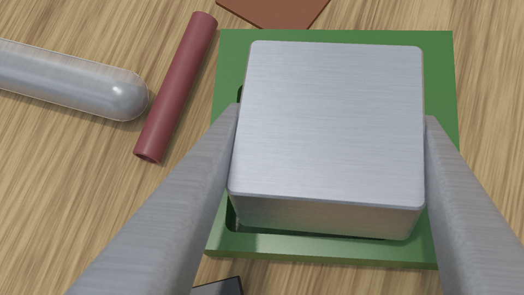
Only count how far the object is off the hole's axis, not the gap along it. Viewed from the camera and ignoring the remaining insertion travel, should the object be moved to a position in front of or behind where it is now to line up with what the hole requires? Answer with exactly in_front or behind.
behind
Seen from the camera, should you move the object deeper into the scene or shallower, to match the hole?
Deeper
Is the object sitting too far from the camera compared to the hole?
No
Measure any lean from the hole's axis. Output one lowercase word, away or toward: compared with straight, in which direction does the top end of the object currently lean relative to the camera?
away
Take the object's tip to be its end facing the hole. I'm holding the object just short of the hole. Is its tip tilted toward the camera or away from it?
Toward the camera.
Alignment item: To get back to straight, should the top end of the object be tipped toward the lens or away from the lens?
The top end should be tipped 8° toward the lens.
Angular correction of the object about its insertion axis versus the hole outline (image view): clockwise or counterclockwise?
counterclockwise
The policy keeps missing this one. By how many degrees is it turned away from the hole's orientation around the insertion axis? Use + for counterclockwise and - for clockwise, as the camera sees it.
-2°
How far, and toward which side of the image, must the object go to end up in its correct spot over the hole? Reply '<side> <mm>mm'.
left 6mm
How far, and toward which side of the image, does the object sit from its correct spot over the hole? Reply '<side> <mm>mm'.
right 6mm
